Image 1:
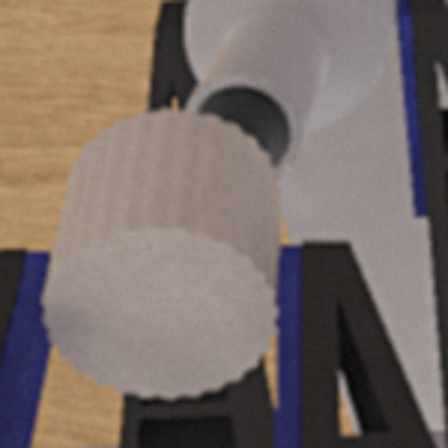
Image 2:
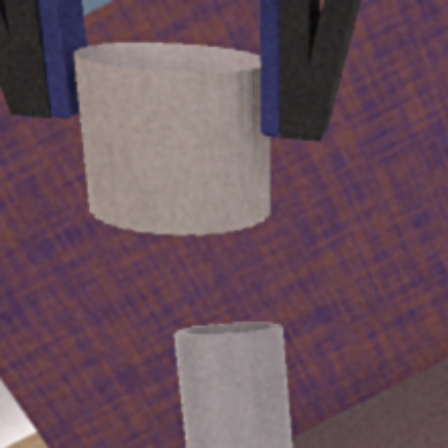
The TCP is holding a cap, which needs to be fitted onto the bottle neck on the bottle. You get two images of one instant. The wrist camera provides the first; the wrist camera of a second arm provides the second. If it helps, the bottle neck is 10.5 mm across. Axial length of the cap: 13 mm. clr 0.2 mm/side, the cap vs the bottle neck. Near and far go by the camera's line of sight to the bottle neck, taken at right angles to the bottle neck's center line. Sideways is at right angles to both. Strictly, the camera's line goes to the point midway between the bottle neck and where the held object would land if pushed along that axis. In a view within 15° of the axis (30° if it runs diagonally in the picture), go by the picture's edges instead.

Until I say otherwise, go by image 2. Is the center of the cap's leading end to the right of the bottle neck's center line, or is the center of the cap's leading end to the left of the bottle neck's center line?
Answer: Left
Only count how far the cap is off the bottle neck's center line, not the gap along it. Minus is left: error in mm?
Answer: -3.3 mm
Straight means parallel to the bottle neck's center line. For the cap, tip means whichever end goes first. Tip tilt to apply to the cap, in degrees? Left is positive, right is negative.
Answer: -3°
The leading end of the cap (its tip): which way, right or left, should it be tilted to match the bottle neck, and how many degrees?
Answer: Right, 3°
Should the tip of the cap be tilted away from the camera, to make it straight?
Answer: No
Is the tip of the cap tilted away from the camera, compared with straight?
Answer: Yes
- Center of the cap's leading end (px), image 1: [175, 193]
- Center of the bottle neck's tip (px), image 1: [241, 132]
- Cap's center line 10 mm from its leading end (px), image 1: [164, 283]
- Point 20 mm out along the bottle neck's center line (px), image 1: [193, 237]
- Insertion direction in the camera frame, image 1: [0.09, -0.27, 0.96]
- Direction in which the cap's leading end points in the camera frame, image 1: [-0.04, -0.52, 0.86]
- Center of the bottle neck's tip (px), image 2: [228, 328]
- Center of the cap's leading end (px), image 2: [181, 208]
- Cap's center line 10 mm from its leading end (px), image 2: [175, 96]
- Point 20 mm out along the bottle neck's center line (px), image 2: [208, 111]
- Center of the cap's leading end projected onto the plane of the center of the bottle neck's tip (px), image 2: [194, 330]
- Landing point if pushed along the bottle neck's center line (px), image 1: [204, 137]
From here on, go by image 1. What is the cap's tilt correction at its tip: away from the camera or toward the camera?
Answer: The tip needs 11° away from the camera.
